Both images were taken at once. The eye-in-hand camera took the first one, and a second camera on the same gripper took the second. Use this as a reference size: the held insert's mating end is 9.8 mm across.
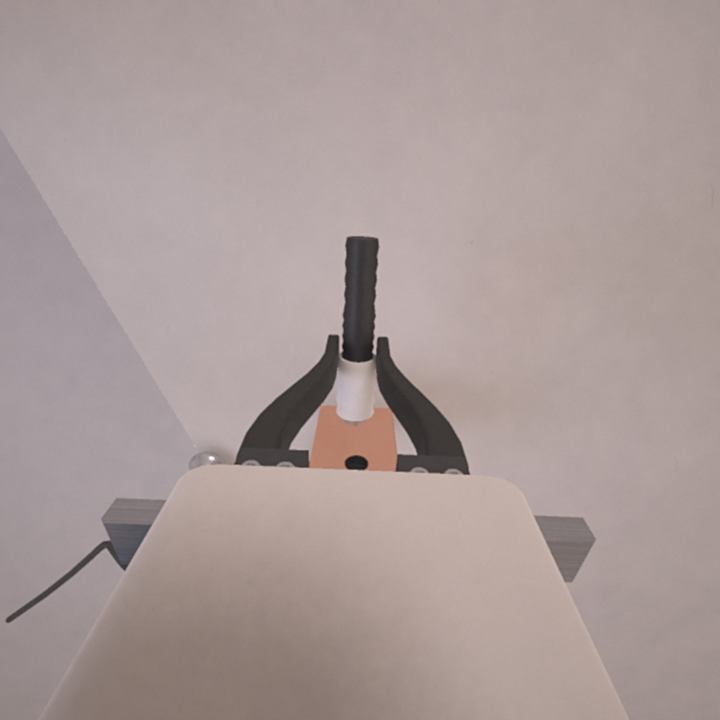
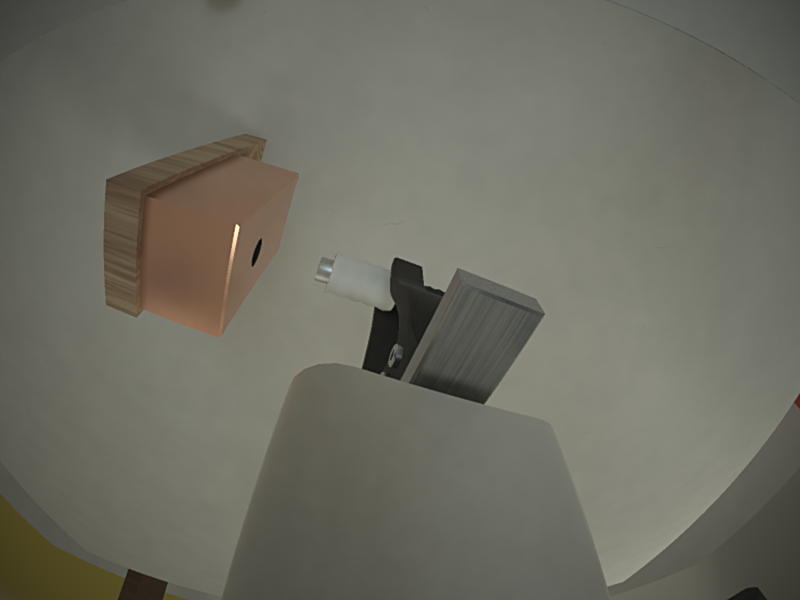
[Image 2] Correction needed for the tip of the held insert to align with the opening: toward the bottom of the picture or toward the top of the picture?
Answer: Down
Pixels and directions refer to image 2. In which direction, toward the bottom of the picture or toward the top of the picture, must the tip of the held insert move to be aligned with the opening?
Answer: Down
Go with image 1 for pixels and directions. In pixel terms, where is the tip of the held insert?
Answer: (354, 420)
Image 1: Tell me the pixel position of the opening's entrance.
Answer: (356, 463)
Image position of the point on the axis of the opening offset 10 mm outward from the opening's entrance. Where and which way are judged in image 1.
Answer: (357, 447)
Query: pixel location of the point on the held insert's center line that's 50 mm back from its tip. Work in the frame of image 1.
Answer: (359, 316)
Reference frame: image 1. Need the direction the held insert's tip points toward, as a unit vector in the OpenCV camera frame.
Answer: [-0.04, 0.91, 0.42]
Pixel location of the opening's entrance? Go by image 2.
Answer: (256, 252)
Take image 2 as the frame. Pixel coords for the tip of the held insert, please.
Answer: (317, 268)
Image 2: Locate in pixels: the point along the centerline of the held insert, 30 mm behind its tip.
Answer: (388, 290)
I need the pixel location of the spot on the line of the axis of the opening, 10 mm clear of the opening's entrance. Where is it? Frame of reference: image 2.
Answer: (279, 260)
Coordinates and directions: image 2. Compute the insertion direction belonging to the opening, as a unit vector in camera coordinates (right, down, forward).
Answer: [-0.93, -0.31, -0.19]
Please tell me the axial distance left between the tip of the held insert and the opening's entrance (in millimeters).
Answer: 25.8 mm
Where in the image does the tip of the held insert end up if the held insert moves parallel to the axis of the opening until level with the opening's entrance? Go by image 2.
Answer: (257, 248)
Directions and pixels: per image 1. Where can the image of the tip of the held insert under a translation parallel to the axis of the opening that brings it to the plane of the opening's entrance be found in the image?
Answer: (352, 463)
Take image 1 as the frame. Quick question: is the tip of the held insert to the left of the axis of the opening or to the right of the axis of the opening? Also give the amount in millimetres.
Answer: Left, 1.8 mm
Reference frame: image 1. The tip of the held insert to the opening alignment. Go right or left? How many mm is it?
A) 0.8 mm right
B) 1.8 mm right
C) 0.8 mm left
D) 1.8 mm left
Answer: B
